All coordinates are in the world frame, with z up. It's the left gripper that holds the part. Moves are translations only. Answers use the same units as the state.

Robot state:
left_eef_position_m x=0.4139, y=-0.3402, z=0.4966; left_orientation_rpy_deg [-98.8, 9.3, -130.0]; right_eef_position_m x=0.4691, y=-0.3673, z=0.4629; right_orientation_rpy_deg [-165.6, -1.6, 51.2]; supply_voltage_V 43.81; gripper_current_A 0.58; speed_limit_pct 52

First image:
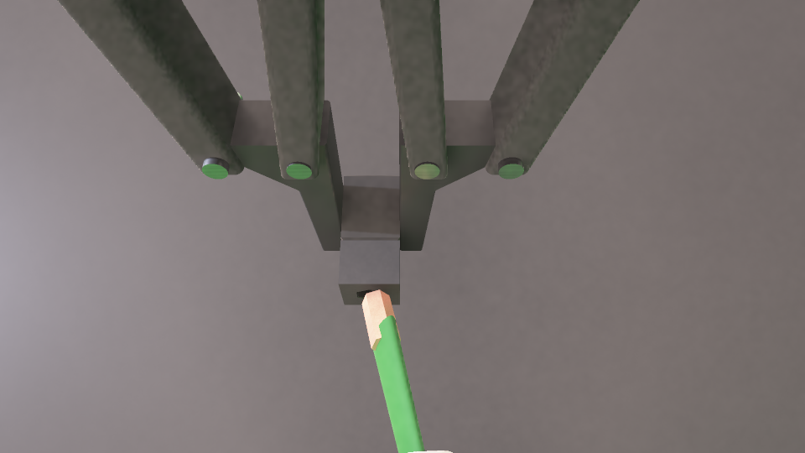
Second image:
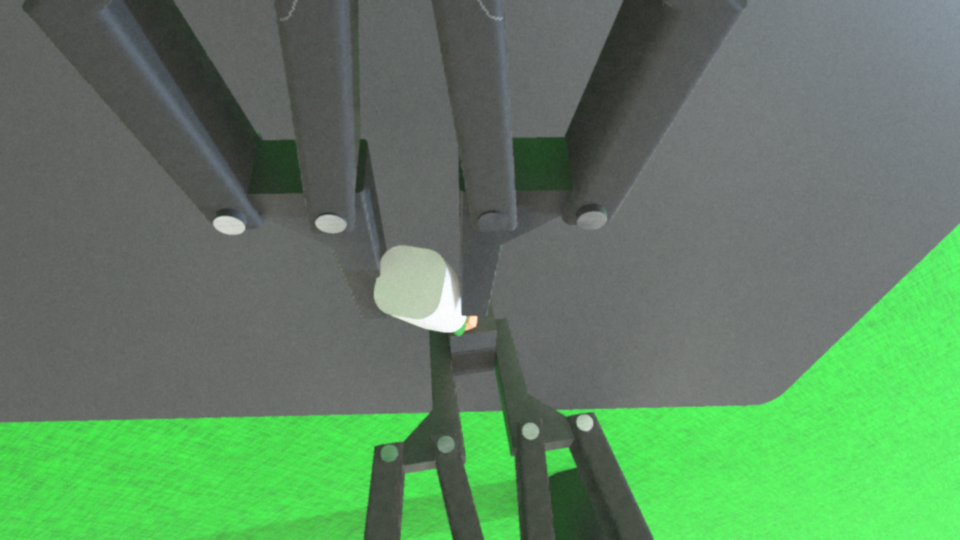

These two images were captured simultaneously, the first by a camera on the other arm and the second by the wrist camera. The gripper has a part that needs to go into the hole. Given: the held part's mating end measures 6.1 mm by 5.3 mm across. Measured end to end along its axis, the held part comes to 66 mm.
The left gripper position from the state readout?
x=0.4139, y=-0.3402, z=0.4966
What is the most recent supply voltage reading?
43.81 V
